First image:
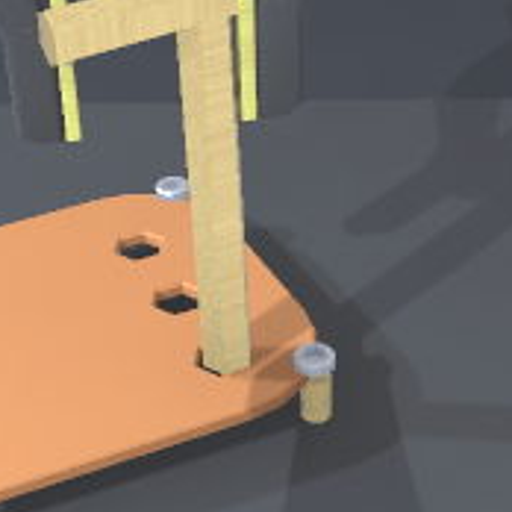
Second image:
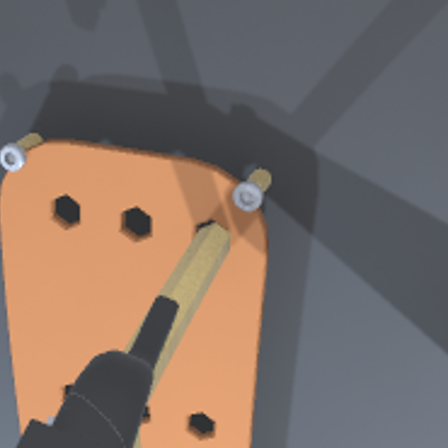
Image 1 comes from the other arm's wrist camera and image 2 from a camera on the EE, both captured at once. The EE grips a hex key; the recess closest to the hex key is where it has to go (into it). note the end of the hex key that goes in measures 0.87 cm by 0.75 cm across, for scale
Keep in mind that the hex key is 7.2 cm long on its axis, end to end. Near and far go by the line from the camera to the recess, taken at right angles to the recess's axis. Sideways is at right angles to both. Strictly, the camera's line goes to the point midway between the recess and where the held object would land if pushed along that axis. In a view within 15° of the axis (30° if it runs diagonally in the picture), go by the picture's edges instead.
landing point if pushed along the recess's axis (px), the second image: (216, 237)
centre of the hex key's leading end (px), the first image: (227, 360)
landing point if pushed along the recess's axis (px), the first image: (227, 361)
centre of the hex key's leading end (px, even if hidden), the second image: (215, 238)
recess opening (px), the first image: (222, 356)
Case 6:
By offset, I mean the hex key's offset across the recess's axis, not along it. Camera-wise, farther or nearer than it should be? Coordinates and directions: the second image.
Nearer
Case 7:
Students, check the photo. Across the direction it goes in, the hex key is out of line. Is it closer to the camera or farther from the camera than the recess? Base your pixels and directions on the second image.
Closer
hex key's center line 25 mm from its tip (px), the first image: (219, 238)
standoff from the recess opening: 0.3 mm
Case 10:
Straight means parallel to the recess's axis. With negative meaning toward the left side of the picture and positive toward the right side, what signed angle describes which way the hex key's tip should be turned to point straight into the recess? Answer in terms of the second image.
+2°
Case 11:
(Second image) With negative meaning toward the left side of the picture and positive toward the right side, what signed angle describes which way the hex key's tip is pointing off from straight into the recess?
-2°
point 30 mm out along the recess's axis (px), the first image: (211, 205)
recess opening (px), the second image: (209, 237)
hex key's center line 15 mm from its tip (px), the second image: (197, 268)
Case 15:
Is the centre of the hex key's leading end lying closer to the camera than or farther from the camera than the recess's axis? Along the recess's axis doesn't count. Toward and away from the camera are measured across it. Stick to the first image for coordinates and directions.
closer
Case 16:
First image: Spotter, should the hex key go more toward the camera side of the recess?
No
